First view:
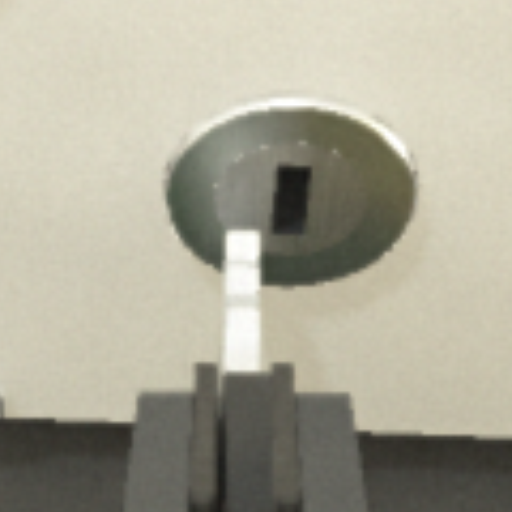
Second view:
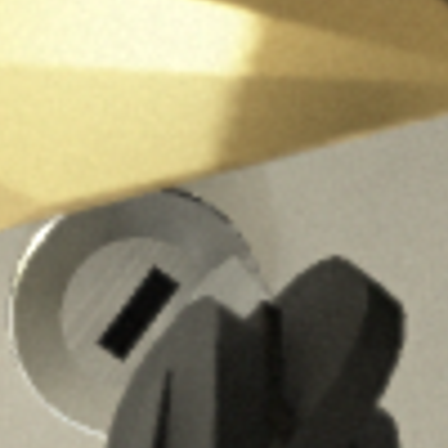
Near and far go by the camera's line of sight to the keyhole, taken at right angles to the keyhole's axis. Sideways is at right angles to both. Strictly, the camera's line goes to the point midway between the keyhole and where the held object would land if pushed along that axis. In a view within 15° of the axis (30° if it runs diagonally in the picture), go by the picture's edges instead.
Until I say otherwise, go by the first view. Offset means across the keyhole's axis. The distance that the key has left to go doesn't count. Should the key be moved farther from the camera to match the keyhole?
No
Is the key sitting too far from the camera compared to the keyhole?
Yes
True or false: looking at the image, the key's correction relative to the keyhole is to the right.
True
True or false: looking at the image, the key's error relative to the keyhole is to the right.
False
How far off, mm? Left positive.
4.9 mm
